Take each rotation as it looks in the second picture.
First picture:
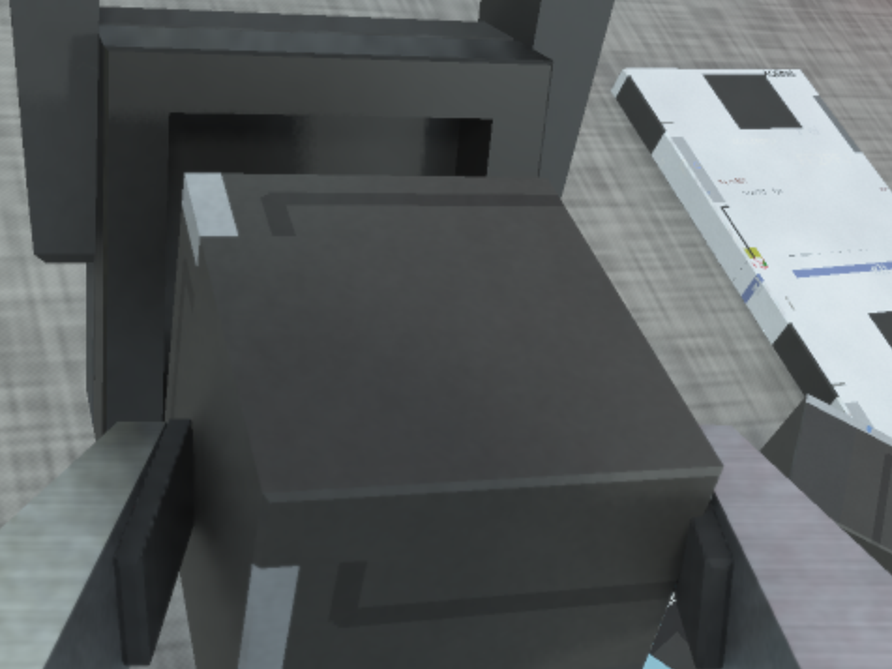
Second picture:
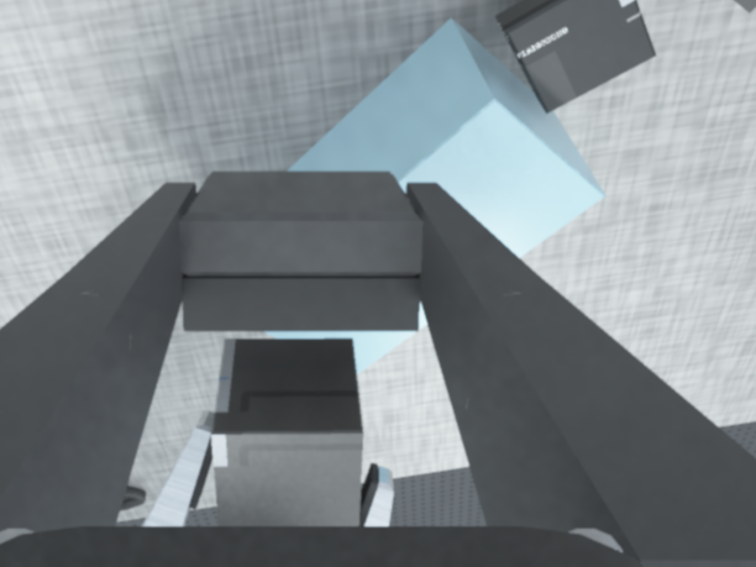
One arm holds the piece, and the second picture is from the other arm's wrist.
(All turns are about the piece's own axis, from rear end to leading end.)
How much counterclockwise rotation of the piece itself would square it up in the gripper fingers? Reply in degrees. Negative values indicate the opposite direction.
-9.8

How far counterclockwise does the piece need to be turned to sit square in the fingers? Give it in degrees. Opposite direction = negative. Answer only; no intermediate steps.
-9.8

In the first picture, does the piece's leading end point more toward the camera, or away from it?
Away
